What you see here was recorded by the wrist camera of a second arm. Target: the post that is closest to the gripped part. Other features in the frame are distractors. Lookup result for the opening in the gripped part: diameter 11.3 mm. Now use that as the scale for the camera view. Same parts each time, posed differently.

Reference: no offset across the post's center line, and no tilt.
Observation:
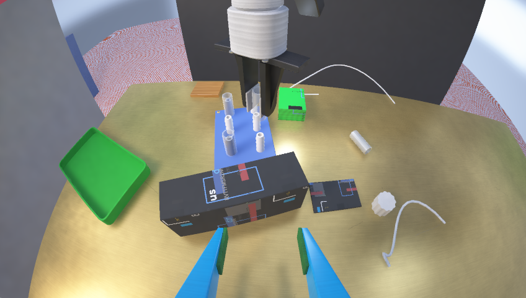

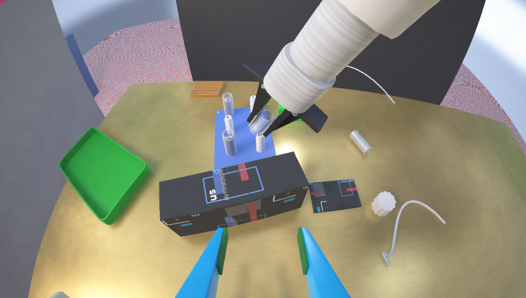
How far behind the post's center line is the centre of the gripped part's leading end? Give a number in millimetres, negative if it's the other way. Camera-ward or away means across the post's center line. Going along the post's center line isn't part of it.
+1.4
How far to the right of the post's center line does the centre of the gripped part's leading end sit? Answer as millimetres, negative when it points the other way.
-4.9
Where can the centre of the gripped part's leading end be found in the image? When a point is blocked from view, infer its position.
x=255, y=129
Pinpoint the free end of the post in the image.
x=260, y=134
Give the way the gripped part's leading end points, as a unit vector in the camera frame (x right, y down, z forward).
[-0.37, 0.37, 0.85]

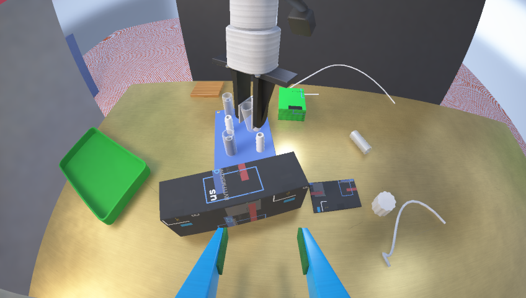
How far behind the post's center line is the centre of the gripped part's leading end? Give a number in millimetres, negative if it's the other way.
+3.4
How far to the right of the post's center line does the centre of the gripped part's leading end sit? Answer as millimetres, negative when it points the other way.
-7.8
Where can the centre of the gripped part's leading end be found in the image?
x=253, y=127
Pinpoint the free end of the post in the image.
x=260, y=134
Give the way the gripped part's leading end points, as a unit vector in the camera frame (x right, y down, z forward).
[0.15, 0.59, 0.80]

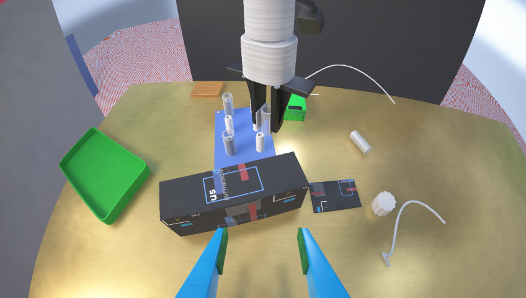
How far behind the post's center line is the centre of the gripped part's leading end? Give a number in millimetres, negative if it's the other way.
+1.4
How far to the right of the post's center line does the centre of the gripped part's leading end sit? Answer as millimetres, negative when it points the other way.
+9.1
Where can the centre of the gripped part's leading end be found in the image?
x=267, y=132
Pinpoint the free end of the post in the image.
x=260, y=134
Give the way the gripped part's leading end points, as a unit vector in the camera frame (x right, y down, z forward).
[0.01, 0.64, 0.76]

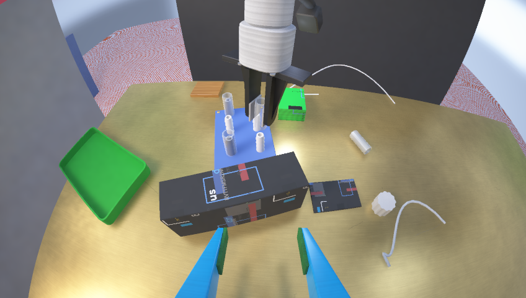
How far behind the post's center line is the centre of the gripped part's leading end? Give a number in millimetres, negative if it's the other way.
+1.9
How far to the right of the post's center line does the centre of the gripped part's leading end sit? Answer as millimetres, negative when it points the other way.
+0.2
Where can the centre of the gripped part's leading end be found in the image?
x=260, y=126
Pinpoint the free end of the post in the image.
x=260, y=134
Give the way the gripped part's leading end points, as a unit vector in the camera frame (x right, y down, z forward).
[-0.06, 0.68, 0.73]
